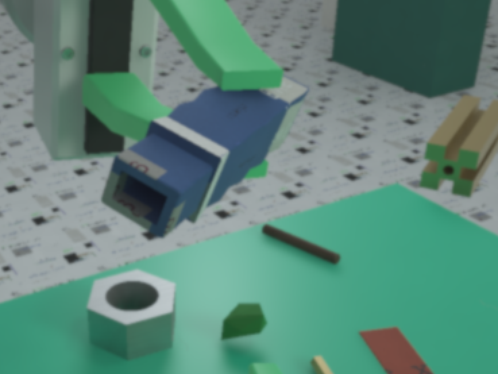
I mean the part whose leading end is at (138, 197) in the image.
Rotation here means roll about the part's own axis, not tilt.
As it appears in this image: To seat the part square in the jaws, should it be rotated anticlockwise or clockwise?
Anticlockwise
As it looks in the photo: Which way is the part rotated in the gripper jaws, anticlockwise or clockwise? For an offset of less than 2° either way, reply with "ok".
Clockwise
